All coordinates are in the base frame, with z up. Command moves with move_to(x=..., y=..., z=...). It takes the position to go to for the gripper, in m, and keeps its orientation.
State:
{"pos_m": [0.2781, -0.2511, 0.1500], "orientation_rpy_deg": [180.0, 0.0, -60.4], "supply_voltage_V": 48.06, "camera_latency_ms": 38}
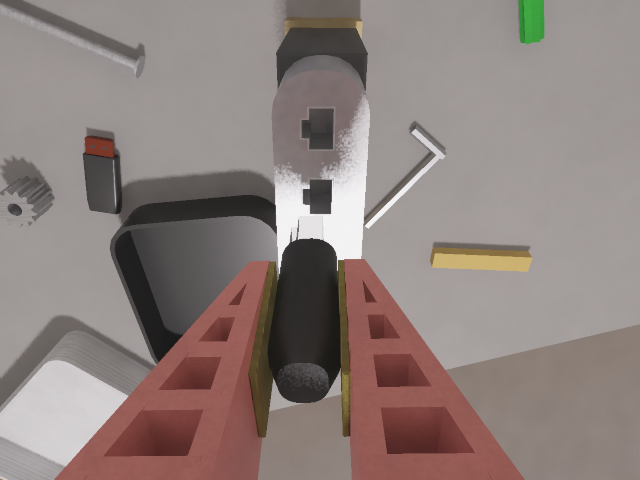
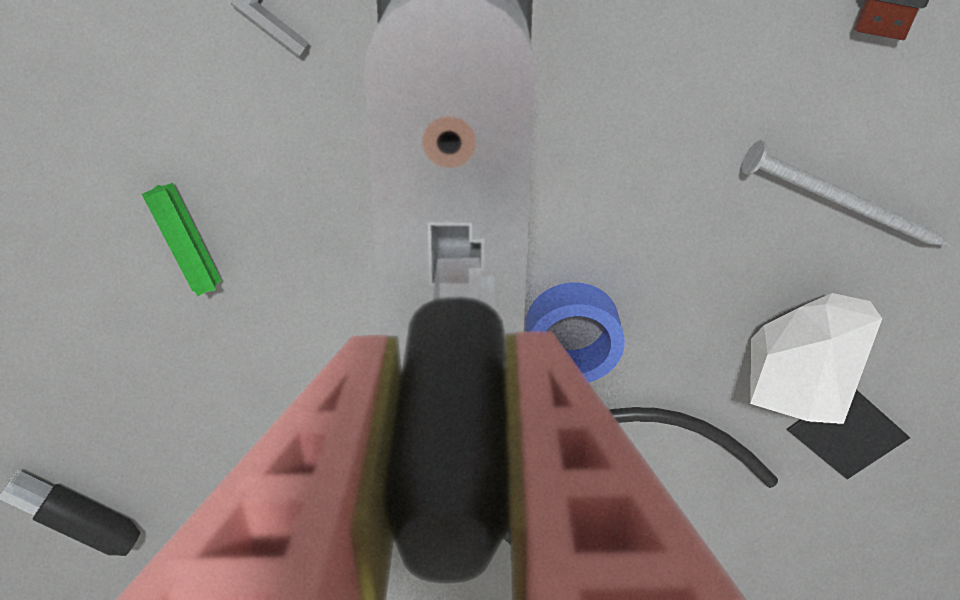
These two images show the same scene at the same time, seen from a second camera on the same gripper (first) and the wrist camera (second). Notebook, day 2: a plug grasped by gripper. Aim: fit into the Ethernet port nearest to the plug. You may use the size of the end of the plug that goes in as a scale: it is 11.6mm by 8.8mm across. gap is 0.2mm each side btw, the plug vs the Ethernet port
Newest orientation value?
[180.0, 0.0, -60.4]
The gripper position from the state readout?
[0.2781, -0.2511, 0.1500]
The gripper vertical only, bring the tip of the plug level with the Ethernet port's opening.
move_to(x=0.2781, y=-0.2511, z=0.1325)
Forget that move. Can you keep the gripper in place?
move_to(x=0.2781, y=-0.2511, z=0.1500)
